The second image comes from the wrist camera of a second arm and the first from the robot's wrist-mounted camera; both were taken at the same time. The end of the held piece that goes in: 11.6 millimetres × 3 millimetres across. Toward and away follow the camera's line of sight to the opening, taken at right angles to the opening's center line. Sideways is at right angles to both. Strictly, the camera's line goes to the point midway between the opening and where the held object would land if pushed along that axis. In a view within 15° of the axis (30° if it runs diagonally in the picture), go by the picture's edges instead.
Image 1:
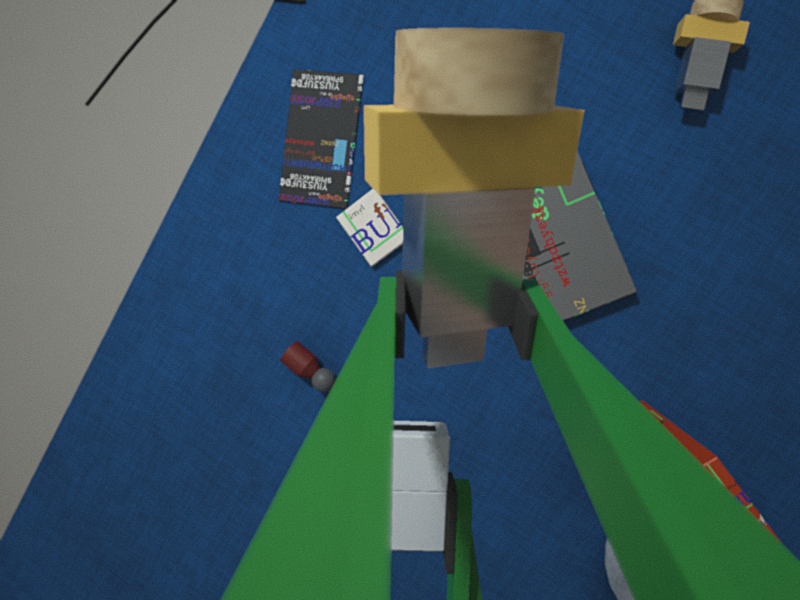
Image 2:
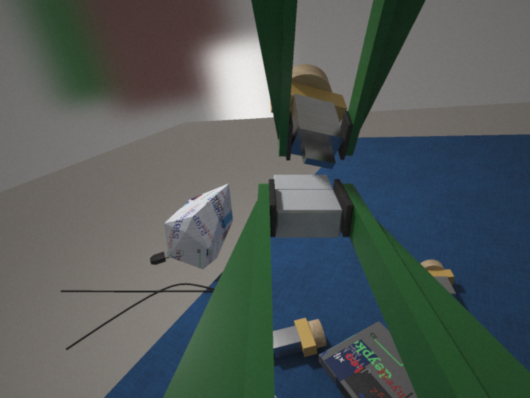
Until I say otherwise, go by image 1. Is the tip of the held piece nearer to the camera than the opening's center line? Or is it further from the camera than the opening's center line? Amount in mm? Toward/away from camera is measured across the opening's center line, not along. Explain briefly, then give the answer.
Image 1: tip at (453,360), opening at (406,427)
Image 2: tip at (319,163), opening at (299,186)
Let g be the gap along the axis, d the offset away from image 1's camera, and s the offset to the right in image 1
s ≈ 8.7 mm
In image 1 it looks 13.0 mm out along the axis: 0.94 g + 0.35 d - 0.02 s = 13.0
In image 2 it looks 6.2 mm out along the axis: 0.43 g - 0.89 d - 0.16 s = 6.2
Solving: g = 14.6 mm, d = -1.5 mm
Answer: Nearer, 1.5 mm
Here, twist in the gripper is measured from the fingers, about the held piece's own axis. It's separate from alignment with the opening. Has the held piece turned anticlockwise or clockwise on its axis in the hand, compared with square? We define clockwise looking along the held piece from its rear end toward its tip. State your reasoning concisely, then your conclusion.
Across its tip, its midline runs from (426,364) to (479,356)
Square in the fingers, that would run from (424,360) to (481,360)
So it's rolled about 15° anticlockwise
Answer: Anticlockwise
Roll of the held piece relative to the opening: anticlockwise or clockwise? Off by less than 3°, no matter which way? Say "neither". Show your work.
Across its tip, its midline runs from (426,364) to (479,356)
Matched to the opening, that would run from (424,360) to (481,360)
So it's rolled about 15° anticlockwise
Answer: Anticlockwise
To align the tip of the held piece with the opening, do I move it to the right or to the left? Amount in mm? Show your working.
Tip at (453,360), opening at (406,427)
Gap along the axis ≈ 14.6 mm
Pushed straight in, it lands at (449,433)
Its miss has a component of 43.8 px to the right
Scale that way ≈ 5.01 px/mm
Offset = 43.8 / 5.01 = 8.7 mm
Answer: Left, 8.7 mm
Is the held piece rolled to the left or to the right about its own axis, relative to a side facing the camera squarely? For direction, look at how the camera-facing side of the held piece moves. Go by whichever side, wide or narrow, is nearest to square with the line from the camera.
Right
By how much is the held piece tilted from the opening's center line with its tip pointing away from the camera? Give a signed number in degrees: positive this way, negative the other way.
21
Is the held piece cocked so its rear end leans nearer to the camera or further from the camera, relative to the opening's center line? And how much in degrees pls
Nearer, 21°
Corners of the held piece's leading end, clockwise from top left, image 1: (423,360), (476,352), (482,360), (428,368)
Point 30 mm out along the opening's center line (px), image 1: (411,279)
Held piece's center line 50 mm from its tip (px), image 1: (475,77)
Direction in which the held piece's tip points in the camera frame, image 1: [-0.02, 0.89, 0.45]
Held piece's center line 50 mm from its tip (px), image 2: (305,92)
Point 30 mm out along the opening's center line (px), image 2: (292,155)
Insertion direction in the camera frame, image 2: [0.00, 0.45, -0.89]
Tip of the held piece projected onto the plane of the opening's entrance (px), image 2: (326,179)
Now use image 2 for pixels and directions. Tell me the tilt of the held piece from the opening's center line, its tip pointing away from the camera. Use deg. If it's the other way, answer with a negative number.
20
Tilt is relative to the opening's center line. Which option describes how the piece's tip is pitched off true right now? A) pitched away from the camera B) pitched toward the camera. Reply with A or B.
A
